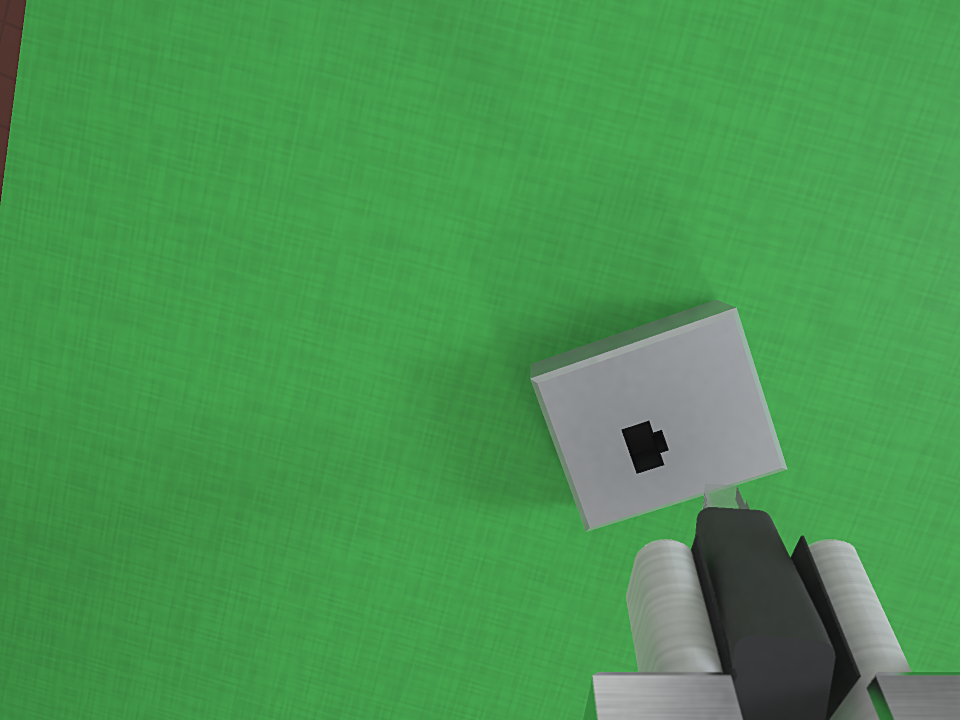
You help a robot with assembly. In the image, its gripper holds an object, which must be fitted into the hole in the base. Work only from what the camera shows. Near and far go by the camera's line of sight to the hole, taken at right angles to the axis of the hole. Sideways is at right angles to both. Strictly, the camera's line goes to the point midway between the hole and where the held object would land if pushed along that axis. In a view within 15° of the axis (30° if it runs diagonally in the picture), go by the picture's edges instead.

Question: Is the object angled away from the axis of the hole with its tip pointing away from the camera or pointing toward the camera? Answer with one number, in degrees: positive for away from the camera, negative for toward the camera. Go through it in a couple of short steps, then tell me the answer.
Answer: If it were straight, the object would be seen about 25° from end-on
It's seen about 29° from end-on
Its back end leans 29 - 25 = 4° away from the camera, so its tip points toward the camera
Answer: -4
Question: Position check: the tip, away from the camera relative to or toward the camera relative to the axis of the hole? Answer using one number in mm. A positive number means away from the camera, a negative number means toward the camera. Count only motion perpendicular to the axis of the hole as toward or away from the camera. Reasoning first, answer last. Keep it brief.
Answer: Tip at (718, 508), hole at (642, 447)
Gap along the axis ≈ 24.8 mm
Pushed straight in, it lands at (694, 470)
Its miss has a component of 44.2 px away from the camera
Scale that way ≈ 3.85 px/mm
Offset = 44.2 / 3.85 = 11.5 mm
Answer: 11.5
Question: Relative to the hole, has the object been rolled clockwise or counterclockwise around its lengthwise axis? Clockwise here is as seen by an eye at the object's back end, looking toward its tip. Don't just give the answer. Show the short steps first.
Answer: Across its tip, its midline runs from (697, 507) to (739, 509)
Matched to the hole, that would run from (698, 513) to (738, 503)
So it's rolled about 21° clockwise
Answer: Clockwise
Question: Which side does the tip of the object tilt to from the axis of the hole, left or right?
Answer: Right
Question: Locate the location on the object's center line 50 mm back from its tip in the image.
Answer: (773, 664)
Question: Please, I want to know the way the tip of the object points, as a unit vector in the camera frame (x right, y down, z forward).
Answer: [0.15, -0.28, 0.95]
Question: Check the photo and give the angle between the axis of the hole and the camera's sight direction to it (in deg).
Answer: 19°
